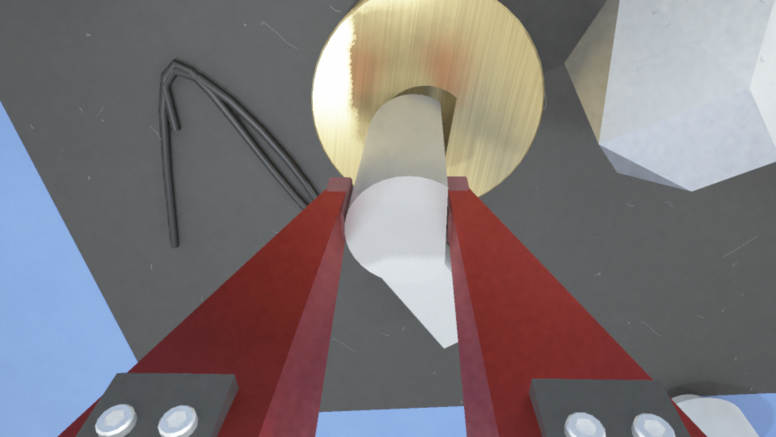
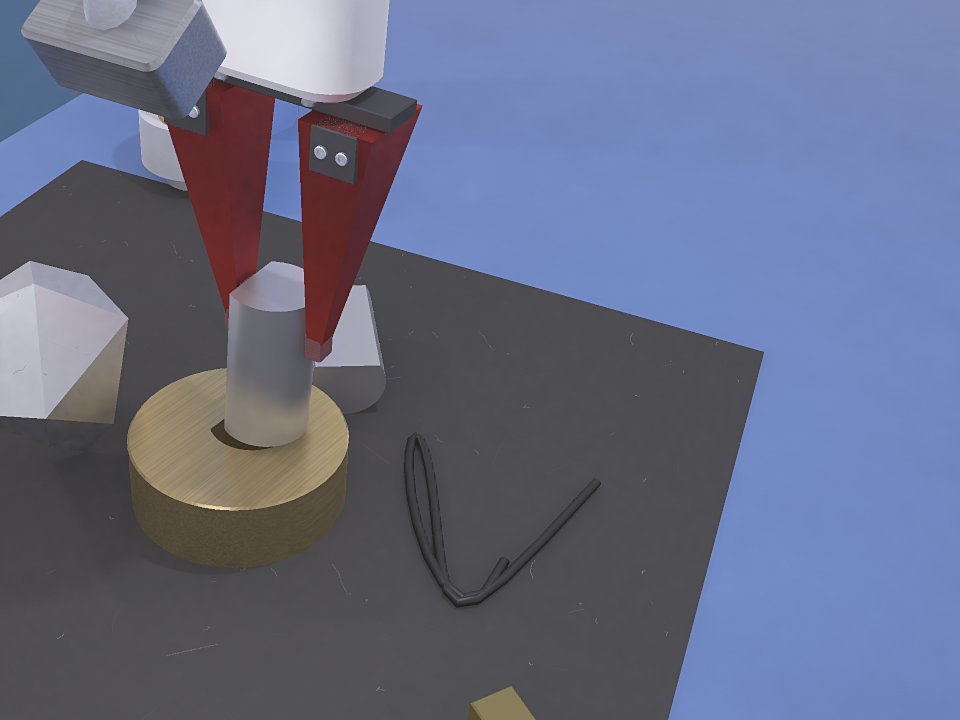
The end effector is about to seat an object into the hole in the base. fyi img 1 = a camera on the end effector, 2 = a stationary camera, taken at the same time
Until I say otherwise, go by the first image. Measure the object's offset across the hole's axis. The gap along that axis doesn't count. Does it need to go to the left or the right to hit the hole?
right
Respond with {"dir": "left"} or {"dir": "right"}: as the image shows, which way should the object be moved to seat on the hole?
{"dir": "right"}
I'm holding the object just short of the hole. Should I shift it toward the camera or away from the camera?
I should shift it toward the camera.
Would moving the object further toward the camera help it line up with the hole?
Yes
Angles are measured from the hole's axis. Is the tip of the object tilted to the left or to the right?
The tip is tilted to the right.
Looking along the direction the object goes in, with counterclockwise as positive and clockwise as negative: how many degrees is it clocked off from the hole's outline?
8°
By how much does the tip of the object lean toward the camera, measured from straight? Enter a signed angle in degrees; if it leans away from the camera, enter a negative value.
2°
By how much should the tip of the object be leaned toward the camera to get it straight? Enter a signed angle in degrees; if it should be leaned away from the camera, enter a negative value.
-2°
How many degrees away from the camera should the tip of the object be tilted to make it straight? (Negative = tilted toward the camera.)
2°
